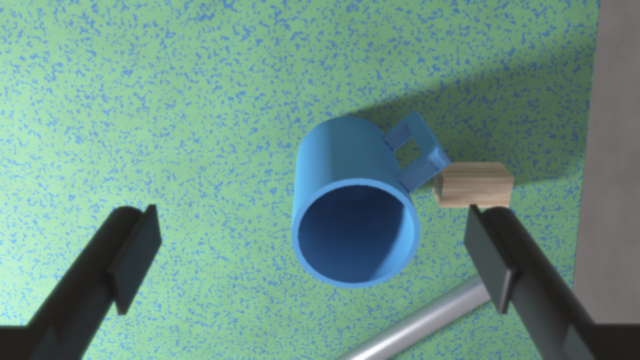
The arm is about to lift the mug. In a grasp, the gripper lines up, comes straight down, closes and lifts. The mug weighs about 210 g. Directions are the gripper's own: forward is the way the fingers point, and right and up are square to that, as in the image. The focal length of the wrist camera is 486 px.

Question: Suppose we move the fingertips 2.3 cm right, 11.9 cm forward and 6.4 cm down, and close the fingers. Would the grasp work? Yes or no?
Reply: Yes
